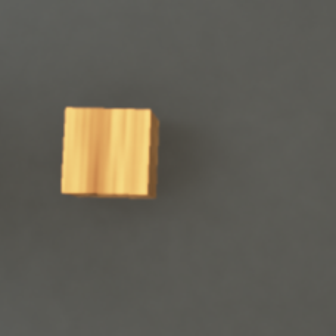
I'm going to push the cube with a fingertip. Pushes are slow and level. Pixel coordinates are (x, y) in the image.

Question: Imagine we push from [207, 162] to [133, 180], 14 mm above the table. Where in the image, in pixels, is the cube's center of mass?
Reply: [112, 154]

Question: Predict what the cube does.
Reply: It slides, and turns clockwise by about 20° (seen from above).
